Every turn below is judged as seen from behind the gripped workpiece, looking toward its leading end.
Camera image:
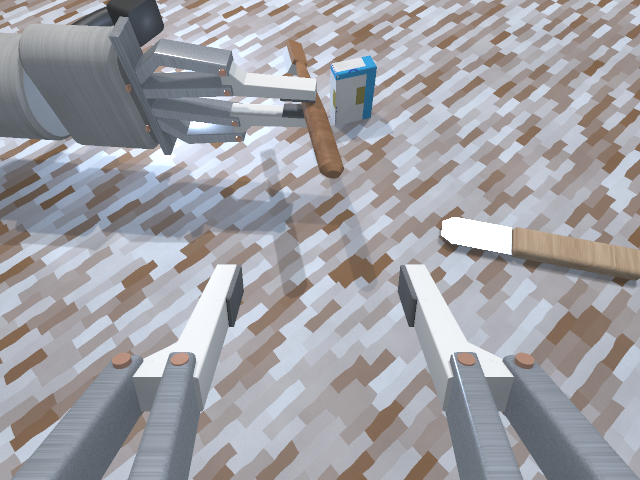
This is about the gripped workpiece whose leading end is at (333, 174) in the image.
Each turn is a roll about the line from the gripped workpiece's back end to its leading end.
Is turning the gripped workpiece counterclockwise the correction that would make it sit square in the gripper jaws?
no
